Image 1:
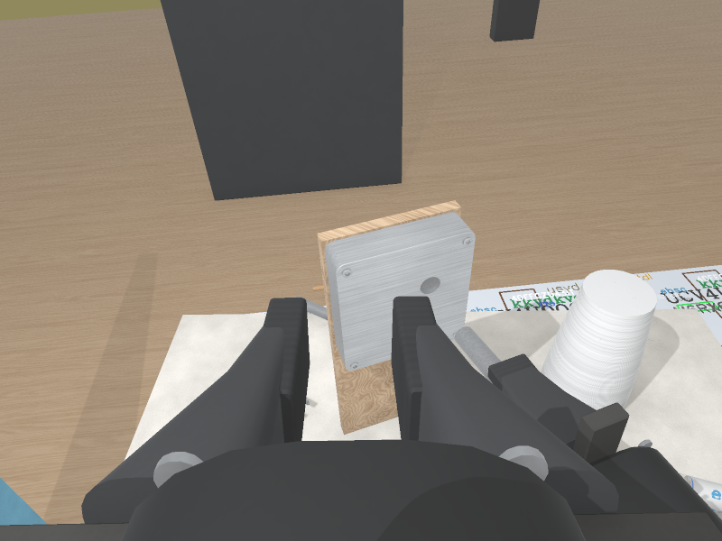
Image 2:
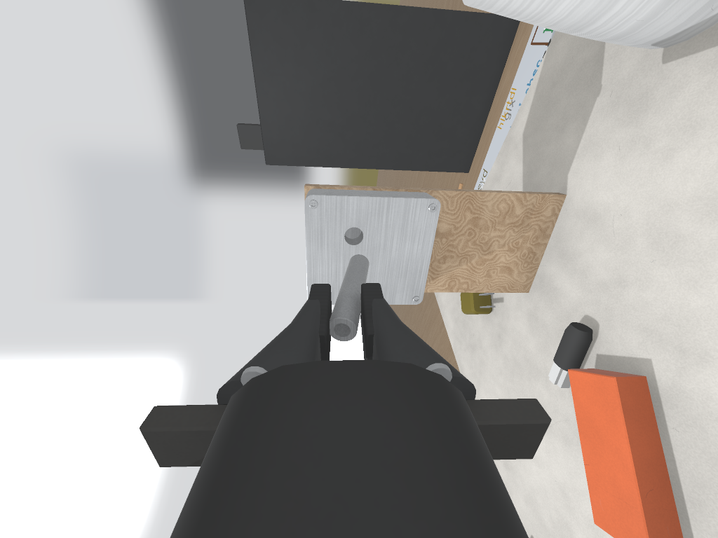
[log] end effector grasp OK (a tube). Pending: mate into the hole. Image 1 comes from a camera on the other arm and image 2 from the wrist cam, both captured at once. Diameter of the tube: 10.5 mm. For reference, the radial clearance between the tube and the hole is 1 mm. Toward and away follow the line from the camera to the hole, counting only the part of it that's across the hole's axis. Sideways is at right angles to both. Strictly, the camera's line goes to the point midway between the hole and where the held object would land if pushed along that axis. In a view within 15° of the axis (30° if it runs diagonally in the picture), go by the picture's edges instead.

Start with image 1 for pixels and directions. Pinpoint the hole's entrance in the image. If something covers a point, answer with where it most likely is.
(430, 285)
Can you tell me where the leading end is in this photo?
(463, 335)
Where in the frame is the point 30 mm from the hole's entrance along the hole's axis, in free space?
(454, 321)
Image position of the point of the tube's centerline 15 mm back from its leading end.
(478, 352)
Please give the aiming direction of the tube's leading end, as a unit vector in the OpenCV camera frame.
[-0.30, -0.44, 0.85]
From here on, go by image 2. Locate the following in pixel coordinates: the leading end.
(359, 263)
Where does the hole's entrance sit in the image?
(353, 236)
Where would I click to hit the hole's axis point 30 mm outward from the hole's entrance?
(358, 254)
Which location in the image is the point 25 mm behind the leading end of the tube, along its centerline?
(353, 287)
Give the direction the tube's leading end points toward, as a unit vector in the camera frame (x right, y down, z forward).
[0.14, -0.44, 0.89]
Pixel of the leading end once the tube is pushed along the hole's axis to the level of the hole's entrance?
(353, 236)
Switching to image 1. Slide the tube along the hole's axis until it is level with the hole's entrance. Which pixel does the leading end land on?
(429, 285)
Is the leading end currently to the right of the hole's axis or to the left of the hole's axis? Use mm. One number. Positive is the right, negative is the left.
0
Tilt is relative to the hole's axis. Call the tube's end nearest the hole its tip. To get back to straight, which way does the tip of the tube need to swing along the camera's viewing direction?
Toward the camera
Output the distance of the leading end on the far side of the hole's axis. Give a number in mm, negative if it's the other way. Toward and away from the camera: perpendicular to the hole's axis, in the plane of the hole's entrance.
-1
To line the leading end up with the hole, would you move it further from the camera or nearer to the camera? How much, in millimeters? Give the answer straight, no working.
1 mm further
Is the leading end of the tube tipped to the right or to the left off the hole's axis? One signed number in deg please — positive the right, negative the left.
-5
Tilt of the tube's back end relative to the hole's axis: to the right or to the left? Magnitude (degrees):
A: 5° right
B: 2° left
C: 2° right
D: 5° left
A
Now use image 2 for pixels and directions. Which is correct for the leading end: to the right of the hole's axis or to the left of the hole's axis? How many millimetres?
1 mm left
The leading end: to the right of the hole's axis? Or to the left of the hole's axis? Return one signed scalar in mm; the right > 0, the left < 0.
-1
